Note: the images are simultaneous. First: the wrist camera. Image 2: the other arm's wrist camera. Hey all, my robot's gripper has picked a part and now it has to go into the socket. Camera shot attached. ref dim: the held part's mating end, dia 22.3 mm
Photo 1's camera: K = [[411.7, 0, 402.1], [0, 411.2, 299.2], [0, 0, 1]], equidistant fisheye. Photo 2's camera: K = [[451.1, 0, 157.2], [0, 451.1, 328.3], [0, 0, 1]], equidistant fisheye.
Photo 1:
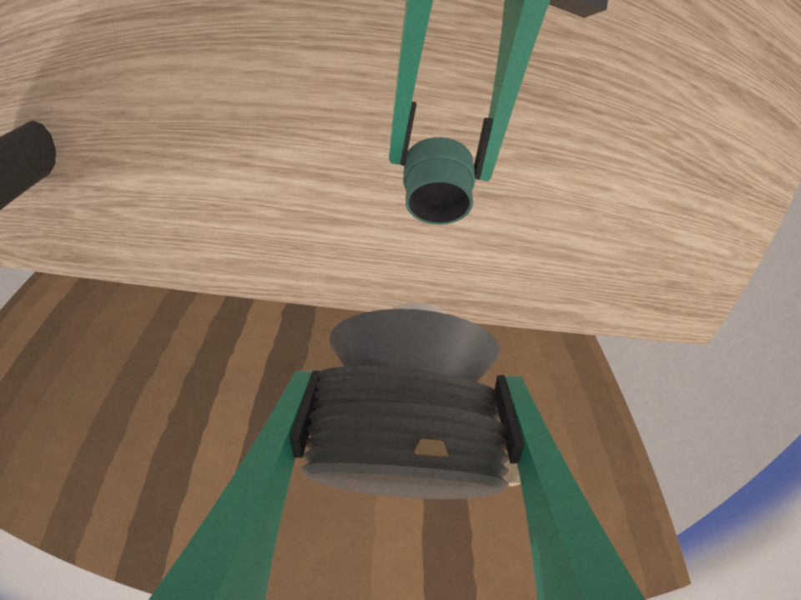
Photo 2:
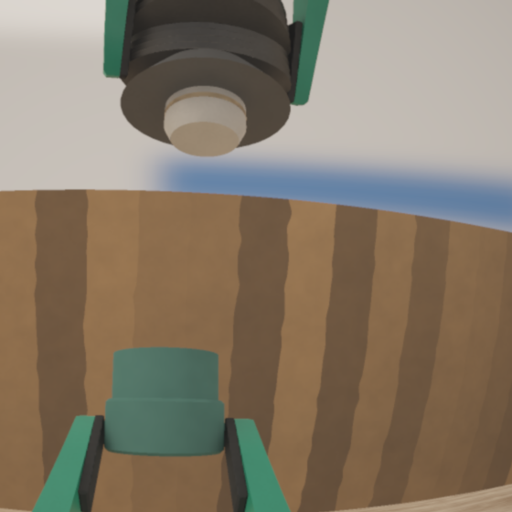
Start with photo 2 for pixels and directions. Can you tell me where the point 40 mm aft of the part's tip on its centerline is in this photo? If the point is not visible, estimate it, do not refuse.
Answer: (206, 36)
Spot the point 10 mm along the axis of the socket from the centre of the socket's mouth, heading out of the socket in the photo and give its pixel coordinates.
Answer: (166, 316)
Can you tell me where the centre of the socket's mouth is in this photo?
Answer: (165, 355)
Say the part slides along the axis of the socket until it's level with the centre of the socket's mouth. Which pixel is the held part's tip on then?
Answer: (207, 349)
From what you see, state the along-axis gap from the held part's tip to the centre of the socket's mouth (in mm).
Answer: 56.2 mm
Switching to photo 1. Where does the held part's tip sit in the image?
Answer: (416, 319)
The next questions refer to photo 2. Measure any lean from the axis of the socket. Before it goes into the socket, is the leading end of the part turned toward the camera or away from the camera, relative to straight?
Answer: away
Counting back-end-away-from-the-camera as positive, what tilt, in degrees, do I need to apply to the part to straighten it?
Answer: 4 degrees
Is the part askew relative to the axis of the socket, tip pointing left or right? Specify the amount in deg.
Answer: left, 3 deg
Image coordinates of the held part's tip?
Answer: (204, 140)
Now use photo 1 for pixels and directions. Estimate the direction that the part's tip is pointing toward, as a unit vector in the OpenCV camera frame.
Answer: [0.08, -0.84, 0.54]
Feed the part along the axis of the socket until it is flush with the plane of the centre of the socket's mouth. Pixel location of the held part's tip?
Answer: (421, 180)
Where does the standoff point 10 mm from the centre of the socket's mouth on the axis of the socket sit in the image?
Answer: (439, 223)
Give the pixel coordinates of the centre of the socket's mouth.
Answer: (439, 203)
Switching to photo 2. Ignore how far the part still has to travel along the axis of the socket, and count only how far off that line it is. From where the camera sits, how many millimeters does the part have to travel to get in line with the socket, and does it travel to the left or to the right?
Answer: 9.9 mm, to the left
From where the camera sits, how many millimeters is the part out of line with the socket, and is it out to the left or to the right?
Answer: 9.9 mm, to the right
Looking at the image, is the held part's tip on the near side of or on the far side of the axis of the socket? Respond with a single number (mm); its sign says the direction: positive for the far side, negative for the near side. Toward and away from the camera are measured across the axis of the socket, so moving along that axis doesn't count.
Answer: -10.2
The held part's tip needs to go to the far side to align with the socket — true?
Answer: yes
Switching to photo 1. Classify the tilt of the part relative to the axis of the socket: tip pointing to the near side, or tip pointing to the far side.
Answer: far side
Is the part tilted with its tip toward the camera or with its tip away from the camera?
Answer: It's tilted 4° with its tip away from the camera.
